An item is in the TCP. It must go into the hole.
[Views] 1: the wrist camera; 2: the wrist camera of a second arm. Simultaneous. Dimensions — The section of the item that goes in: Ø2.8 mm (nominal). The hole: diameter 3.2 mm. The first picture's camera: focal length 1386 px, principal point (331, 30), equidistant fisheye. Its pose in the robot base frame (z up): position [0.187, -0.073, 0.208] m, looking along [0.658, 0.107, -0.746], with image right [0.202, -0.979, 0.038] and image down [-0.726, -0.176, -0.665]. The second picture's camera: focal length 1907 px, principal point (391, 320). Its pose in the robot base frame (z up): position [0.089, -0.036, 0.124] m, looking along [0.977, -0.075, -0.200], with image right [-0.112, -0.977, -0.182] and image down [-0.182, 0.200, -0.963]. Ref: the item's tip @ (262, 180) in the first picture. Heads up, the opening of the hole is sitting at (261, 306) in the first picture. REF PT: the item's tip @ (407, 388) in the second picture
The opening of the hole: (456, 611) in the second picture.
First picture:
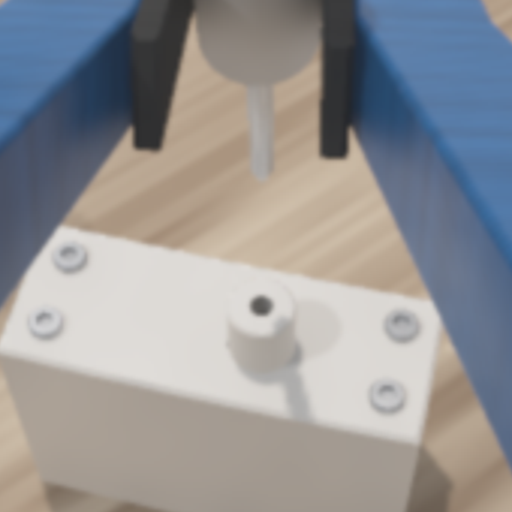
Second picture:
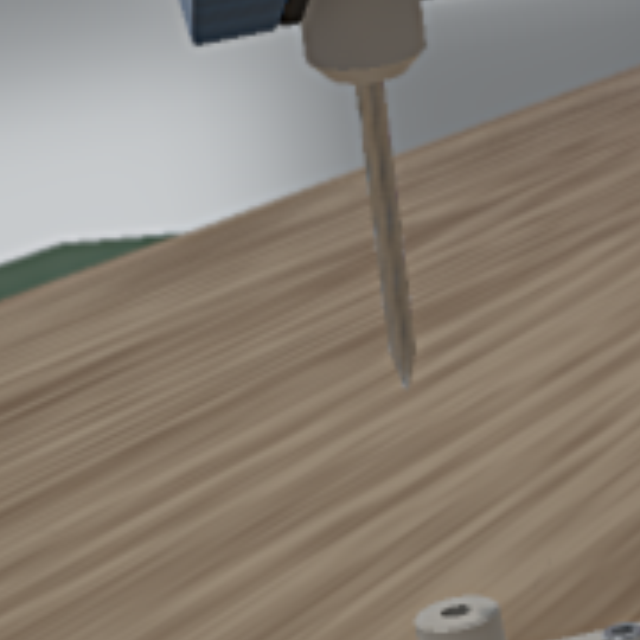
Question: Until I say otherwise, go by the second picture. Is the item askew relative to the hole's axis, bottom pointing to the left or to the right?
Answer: left

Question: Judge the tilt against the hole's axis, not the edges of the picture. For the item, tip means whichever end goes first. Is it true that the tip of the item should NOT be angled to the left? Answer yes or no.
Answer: yes

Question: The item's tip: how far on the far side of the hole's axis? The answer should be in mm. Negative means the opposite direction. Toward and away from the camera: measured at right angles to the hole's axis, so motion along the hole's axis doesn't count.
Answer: 3.0

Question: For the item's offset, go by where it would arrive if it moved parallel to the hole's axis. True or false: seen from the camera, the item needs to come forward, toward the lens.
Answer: True

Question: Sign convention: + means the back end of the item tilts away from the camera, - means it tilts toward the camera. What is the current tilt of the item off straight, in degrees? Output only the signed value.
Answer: -12

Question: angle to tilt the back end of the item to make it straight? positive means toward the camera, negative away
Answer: -12°

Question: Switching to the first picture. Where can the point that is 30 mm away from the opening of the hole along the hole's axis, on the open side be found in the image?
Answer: (260, 168)

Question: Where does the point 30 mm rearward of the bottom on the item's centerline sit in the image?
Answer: (259, 58)

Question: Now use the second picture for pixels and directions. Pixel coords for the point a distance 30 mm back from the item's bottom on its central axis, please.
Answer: (372, 106)

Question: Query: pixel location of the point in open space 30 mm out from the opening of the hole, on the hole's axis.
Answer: (403, 329)

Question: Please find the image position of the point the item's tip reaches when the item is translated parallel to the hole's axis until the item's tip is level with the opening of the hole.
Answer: (447, 602)

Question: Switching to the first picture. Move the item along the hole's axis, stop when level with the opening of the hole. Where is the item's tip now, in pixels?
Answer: (262, 285)
